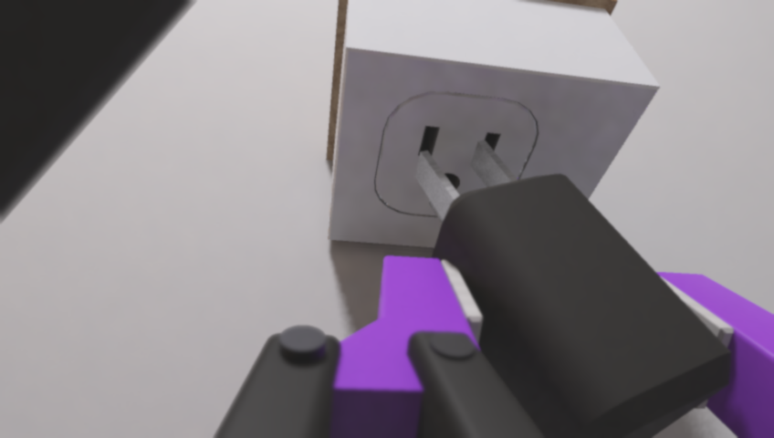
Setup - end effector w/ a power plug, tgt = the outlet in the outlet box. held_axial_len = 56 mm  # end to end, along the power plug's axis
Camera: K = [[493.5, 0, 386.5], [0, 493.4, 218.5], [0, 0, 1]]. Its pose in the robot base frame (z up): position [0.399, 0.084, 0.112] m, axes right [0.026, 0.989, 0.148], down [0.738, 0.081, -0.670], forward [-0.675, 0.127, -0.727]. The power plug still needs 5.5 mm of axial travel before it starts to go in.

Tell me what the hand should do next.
Swing the power plug's back end 21 degrees to the left and 7 degrees toward the viewer, pivoting on its tip. Shift the power plug 0.0023 m to the right and 0.0019 m away from the viewer. Then push it straight in.

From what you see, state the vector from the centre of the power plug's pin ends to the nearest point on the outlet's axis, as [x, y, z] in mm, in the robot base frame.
[0.0, 2.8, -1.0]

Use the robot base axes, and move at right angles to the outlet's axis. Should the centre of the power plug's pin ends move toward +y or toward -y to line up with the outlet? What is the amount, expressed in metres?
+y, 0.0028 m

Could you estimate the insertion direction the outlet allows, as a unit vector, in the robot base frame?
[-1.00, 0.00, 0.00]

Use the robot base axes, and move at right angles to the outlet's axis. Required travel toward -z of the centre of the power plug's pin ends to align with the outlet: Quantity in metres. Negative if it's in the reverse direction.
0.0010

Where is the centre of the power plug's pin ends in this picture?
[443, 176]

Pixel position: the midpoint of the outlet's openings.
[452, 163]

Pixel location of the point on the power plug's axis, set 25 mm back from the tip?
[510, 270]

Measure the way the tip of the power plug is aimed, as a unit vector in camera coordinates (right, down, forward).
[-0.40, -0.71, 0.59]

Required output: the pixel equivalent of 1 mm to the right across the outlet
4.7

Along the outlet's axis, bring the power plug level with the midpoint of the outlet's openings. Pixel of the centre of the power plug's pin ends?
[440, 158]
